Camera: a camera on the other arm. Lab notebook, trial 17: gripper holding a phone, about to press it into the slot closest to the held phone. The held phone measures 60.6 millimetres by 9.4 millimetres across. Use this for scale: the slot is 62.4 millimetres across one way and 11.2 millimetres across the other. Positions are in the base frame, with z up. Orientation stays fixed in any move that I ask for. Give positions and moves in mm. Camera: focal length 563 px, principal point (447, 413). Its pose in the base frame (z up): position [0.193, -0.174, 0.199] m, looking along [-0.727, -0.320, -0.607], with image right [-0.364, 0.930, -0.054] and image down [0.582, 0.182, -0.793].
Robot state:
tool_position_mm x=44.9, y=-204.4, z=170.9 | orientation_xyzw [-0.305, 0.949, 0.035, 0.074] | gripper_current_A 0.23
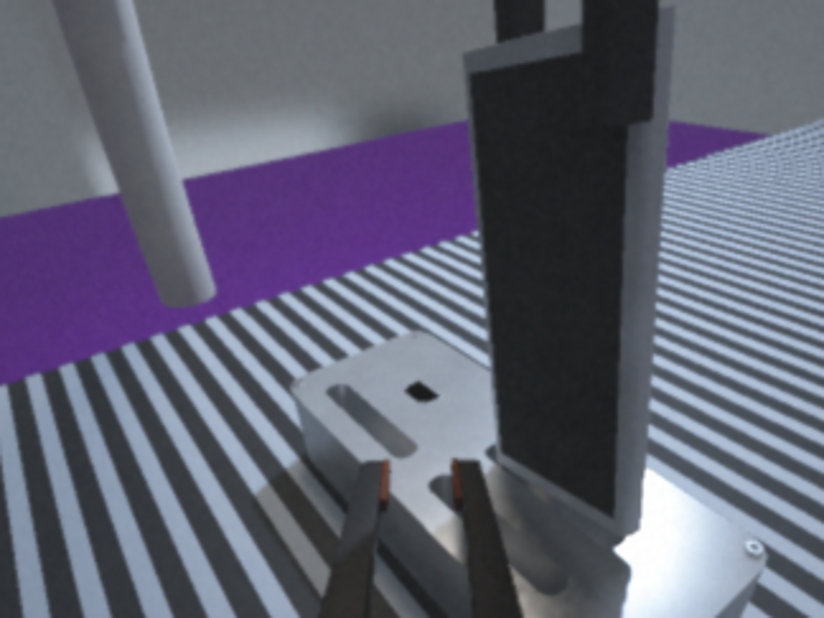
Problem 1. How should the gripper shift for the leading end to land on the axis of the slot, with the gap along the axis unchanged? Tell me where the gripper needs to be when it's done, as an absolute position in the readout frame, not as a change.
x=41.5, y=-209.1, z=170.9

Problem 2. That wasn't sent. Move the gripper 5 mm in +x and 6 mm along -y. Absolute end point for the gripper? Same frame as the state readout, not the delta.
x=49.9, y=-210.4, z=170.9

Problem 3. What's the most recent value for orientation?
[-0.305, 0.949, 0.035, 0.074]
